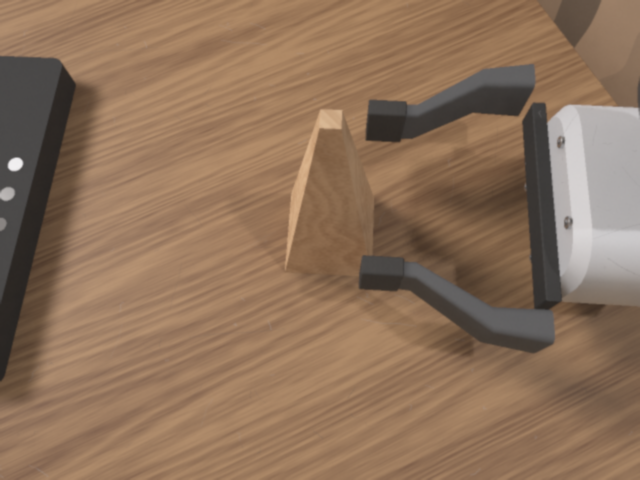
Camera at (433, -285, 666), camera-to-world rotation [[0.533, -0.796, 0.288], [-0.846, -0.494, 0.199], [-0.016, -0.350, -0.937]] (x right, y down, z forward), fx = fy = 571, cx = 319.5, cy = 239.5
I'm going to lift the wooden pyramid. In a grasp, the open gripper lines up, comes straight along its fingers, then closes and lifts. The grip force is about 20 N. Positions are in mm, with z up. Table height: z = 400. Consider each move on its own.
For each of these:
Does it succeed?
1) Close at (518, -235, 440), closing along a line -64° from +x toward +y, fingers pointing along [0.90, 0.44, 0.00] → Yes.
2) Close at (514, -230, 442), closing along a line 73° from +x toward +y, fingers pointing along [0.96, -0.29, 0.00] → No.
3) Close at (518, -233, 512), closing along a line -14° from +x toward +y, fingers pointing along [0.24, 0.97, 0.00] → No.
